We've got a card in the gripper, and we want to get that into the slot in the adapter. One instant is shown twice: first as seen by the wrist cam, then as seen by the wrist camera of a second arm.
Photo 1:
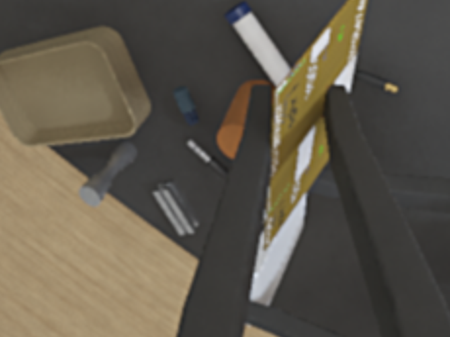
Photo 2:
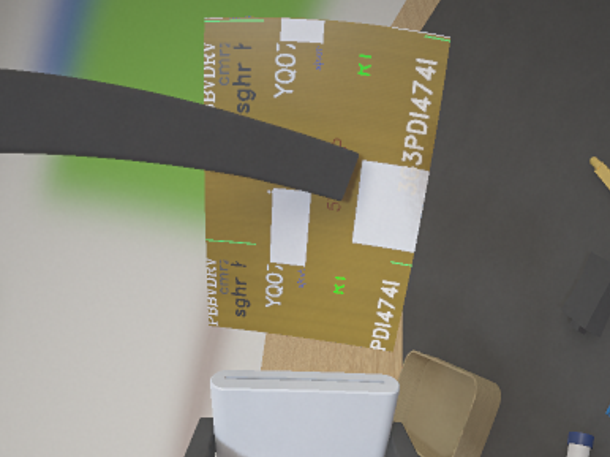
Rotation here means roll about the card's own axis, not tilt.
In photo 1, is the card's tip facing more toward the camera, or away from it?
Away

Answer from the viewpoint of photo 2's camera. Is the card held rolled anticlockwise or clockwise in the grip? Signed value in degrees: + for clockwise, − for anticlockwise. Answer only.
32
